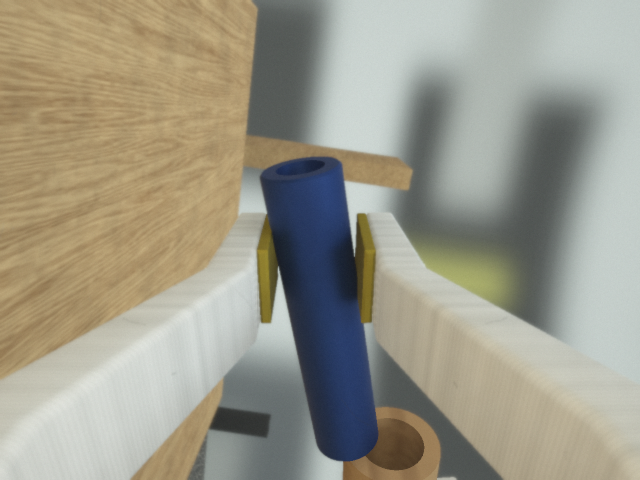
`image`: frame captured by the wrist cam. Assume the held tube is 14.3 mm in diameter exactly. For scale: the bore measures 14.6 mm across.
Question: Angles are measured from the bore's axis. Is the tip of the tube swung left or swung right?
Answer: It's swung right.
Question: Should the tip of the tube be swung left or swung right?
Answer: It should be swung left.
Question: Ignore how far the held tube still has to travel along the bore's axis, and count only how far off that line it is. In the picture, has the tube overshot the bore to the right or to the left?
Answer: It has overshot to the left.
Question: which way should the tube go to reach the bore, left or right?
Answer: right
